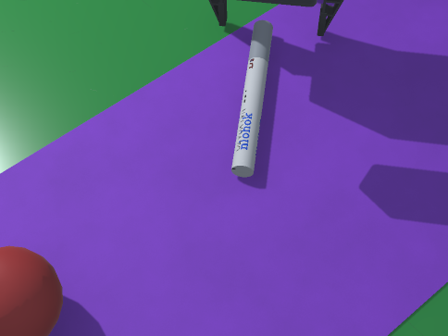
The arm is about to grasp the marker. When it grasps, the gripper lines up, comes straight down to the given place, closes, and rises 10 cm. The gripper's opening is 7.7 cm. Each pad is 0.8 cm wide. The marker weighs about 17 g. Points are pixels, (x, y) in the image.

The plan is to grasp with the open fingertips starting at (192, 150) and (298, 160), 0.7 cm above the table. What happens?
It's held firmly, and lifts cleanly.
